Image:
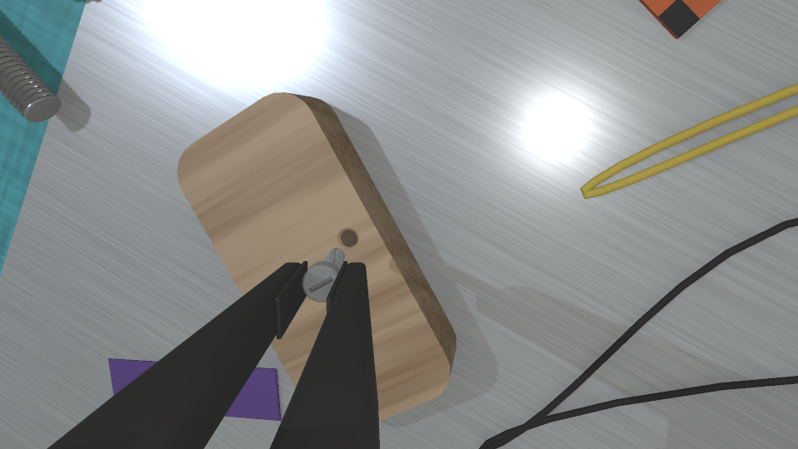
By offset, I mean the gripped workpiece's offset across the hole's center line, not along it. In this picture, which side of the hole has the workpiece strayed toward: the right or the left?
It has strayed toward the right.
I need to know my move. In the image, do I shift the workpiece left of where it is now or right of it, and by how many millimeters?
Left of it, 2.4 mm
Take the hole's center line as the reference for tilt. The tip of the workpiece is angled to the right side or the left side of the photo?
It is angled to the left side.
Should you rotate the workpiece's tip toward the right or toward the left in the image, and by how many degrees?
Toward the right, 11°
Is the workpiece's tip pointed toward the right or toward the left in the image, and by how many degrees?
Toward the left, 11°
